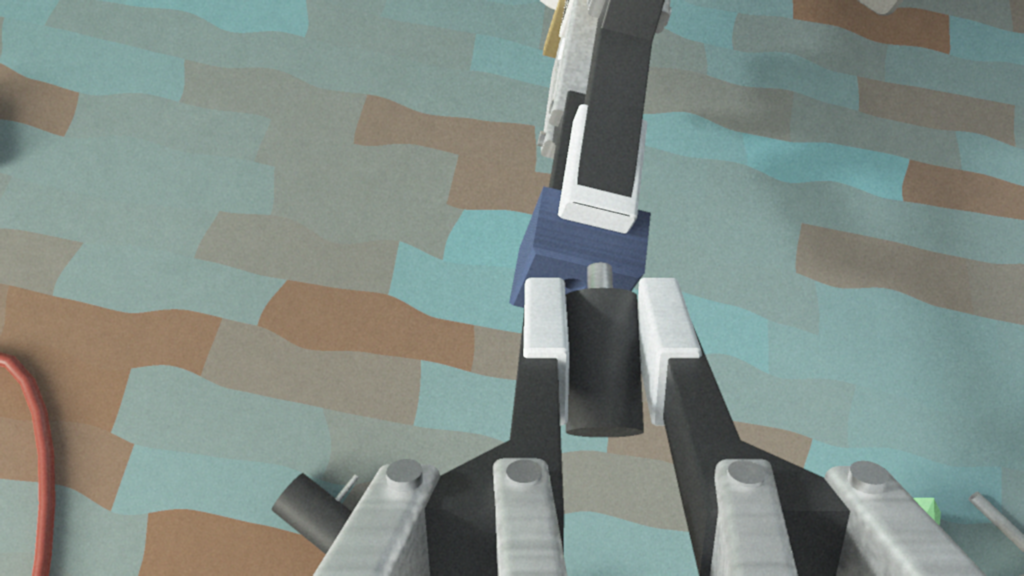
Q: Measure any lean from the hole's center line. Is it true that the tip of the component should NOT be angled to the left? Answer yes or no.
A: yes
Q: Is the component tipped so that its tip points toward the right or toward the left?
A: Its tip points toward the left.
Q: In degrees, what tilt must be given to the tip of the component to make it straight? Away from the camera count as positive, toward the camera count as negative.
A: +6.9°
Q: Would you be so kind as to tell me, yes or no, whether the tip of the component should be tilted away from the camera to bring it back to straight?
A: Yes
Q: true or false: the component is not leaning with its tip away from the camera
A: true
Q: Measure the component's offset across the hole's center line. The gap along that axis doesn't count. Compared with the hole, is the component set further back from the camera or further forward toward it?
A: Further forward
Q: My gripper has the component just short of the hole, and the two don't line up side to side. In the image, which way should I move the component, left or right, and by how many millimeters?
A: Left, 5 mm
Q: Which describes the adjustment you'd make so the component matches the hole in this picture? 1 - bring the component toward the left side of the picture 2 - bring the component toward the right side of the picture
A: 1
